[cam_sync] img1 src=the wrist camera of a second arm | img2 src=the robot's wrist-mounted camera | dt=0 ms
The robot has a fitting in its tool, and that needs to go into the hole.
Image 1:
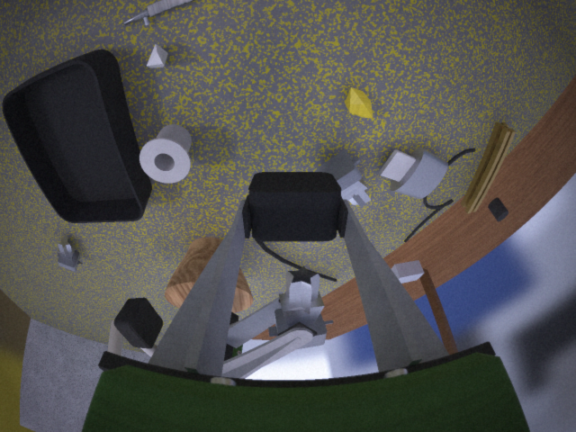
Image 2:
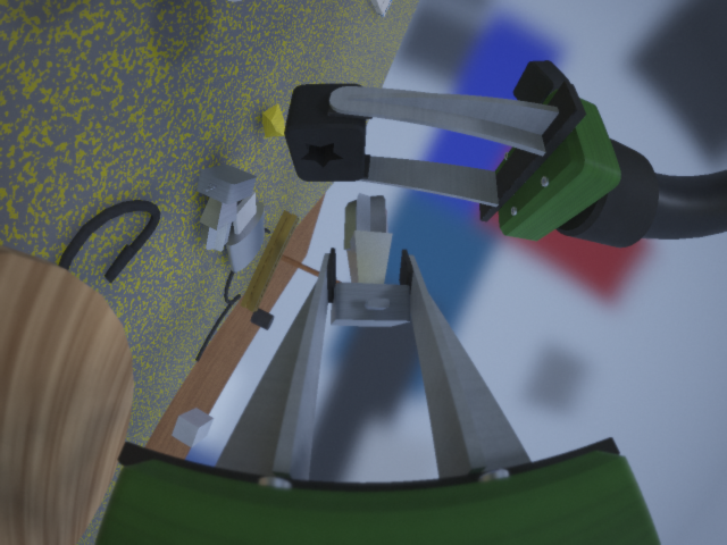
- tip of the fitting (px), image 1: (302, 275)
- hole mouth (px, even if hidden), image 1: (288, 224)
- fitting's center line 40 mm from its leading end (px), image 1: (300, 319)
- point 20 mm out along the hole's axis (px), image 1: (288, 251)
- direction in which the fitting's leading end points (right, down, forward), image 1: [0.00, -0.90, -0.44]
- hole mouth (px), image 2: (321, 154)
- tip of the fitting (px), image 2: (367, 201)
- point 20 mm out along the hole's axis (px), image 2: (318, 190)
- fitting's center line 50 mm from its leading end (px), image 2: (367, 308)
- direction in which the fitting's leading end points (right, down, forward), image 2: [0.01, -0.97, 0.24]
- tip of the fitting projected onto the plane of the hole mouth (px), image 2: (368, 164)
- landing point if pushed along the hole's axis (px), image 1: (303, 244)
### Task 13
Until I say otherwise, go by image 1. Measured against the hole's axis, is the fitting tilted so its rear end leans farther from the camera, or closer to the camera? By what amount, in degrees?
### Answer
0°
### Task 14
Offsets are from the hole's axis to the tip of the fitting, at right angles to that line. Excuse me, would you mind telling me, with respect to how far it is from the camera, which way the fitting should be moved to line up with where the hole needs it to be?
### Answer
Farther from the camera
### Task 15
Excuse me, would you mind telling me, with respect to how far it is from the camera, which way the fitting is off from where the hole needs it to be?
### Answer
Too near the camera
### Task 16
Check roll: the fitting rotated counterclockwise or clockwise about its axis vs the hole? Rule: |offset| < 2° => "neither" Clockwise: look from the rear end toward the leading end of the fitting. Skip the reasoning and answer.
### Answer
clockwise
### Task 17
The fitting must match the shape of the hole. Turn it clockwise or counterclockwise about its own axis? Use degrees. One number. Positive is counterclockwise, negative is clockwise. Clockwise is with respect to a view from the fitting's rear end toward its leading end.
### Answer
9
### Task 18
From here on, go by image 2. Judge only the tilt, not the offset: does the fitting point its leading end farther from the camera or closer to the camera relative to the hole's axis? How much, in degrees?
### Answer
0°
